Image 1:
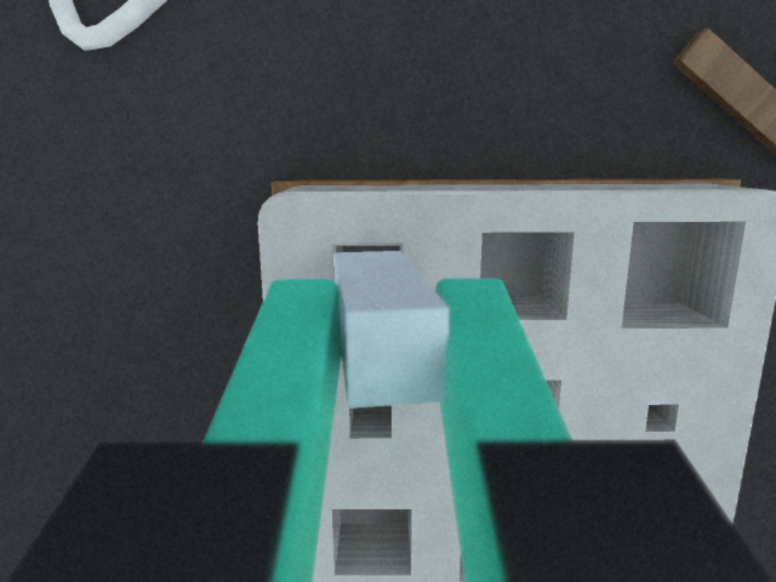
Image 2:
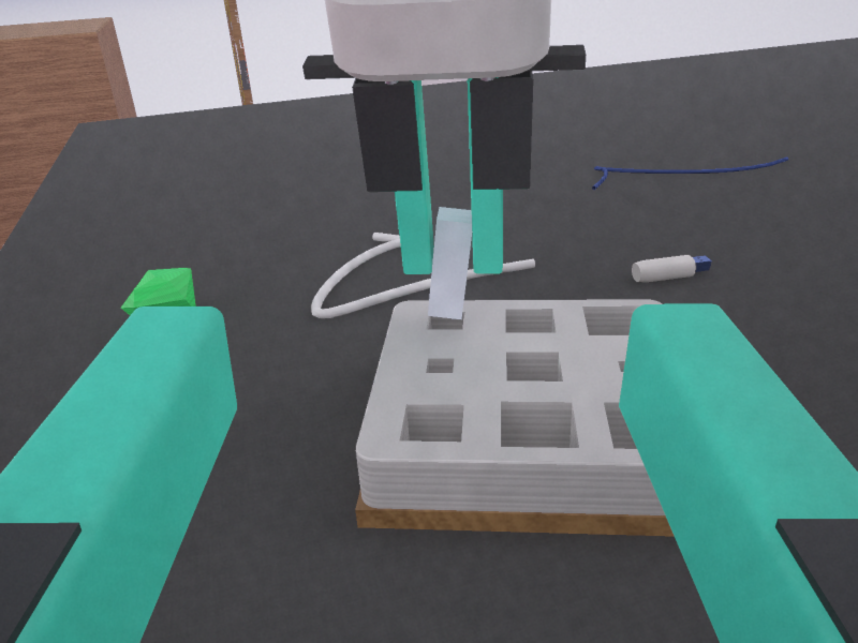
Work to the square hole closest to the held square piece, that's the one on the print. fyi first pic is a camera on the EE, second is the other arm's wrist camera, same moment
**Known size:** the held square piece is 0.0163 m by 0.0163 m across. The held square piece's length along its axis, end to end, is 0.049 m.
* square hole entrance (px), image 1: (368, 277)
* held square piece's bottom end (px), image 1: (367, 283)
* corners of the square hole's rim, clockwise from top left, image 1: (335, 246), (400, 245), (400, 308), (337, 308)
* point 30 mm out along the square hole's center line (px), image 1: (363, 312)
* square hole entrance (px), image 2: (446, 320)
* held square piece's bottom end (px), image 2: (445, 309)
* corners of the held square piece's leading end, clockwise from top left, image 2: (430, 299), (463, 303), (461, 319), (427, 315)
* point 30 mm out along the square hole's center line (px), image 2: (443, 264)
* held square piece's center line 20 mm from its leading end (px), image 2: (449, 272)
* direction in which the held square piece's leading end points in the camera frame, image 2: [-0.08, 0.86, 0.50]
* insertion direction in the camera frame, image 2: [0.05, 0.87, 0.49]
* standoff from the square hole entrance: 6.1 mm
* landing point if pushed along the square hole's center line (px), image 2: (446, 320)
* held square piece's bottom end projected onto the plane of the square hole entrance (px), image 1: (368, 278)
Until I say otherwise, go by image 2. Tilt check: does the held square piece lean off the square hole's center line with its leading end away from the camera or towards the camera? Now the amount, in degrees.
1 degree away
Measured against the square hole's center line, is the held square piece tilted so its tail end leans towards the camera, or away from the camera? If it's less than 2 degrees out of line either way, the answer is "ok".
ok
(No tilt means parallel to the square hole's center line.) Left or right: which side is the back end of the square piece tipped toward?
Right
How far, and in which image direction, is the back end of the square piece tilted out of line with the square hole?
8° to the right
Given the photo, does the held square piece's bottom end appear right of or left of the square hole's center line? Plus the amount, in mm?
0.0 mm
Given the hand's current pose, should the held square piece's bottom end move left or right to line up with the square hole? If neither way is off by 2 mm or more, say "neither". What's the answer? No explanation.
neither
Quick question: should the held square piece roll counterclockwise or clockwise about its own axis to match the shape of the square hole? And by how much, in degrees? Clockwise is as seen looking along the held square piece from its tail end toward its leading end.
0 degrees
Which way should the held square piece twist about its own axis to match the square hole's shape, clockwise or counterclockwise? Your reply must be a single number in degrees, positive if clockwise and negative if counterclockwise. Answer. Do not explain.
0
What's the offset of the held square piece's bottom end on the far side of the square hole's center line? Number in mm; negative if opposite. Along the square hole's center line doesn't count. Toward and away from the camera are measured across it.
-0.1
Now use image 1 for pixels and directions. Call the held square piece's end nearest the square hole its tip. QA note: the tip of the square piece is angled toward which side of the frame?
Left
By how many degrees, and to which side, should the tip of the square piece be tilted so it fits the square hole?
8° to the right
